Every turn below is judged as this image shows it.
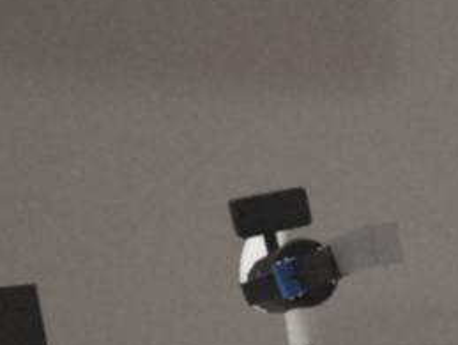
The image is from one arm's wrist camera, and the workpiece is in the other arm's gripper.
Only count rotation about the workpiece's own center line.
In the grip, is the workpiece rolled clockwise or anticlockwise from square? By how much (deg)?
11° clockwise
